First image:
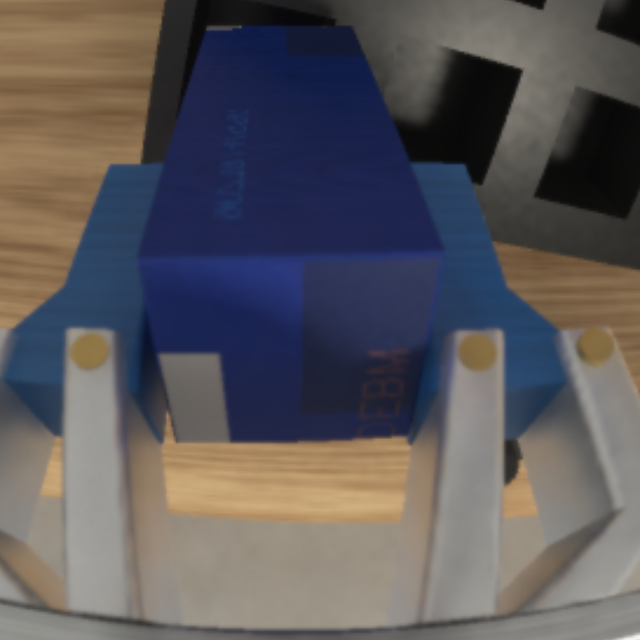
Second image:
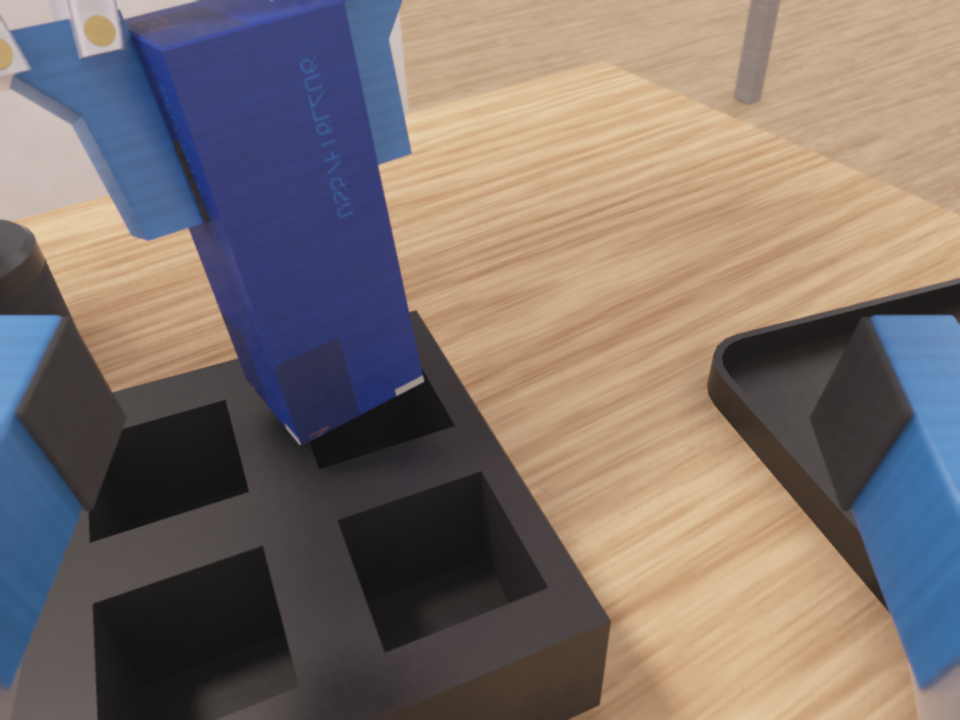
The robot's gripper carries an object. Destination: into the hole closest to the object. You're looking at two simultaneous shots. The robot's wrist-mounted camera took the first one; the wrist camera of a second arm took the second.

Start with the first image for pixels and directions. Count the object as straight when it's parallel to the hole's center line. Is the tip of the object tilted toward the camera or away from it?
toward

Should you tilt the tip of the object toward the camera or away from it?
away

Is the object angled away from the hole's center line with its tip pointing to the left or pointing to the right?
left

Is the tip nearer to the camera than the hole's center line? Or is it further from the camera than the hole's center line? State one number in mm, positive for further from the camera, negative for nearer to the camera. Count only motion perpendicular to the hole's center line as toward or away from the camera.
2

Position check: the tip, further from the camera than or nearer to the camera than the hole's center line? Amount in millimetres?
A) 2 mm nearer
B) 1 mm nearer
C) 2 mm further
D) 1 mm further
C

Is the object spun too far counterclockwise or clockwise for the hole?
Counterclockwise

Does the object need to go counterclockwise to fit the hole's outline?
No
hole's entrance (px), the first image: x=253, y=70
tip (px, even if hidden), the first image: x=280, y=91
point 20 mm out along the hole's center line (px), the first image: x=246, y=94
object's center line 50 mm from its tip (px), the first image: x=285, y=215
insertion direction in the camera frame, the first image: [0.00, -0.44, 0.90]
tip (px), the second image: x=333, y=382
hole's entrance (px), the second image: x=368, y=403
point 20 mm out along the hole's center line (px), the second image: x=357, y=337
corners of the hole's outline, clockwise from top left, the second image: x=287, y=381, x=409, y=347, x=455, y=426, x=319, y=469
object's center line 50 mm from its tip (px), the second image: x=273, y=180
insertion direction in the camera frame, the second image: [0.03, 0.77, 0.64]
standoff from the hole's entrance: 8 mm
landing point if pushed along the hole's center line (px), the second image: x=338, y=408
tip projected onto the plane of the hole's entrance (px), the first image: x=281, y=81

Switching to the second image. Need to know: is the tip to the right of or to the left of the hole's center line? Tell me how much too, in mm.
left, 7 mm

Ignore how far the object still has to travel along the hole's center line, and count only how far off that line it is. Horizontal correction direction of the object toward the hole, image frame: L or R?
R
